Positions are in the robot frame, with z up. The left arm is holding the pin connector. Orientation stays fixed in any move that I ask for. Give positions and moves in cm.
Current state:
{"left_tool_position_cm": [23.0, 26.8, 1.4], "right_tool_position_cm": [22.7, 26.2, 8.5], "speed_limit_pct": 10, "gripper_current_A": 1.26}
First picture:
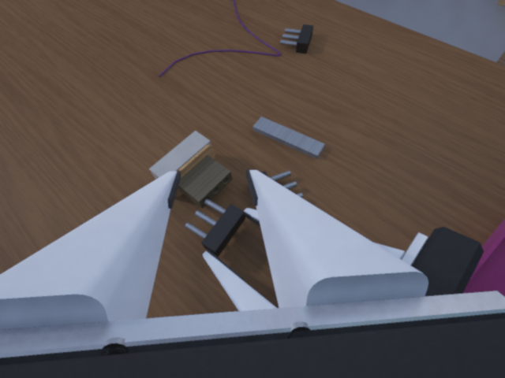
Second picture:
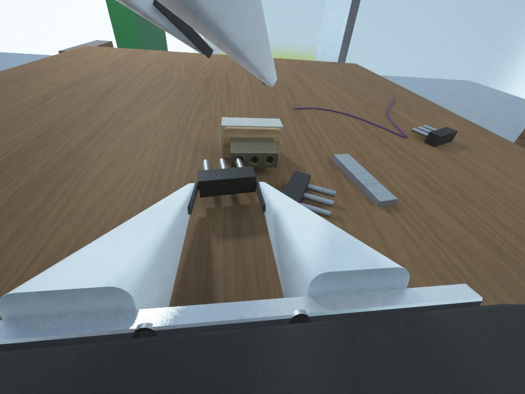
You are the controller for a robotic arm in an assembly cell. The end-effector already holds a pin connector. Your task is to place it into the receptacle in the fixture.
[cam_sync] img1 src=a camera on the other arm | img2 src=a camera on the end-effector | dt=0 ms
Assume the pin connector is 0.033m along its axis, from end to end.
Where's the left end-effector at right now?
[23.0, 26.8, 1.4]
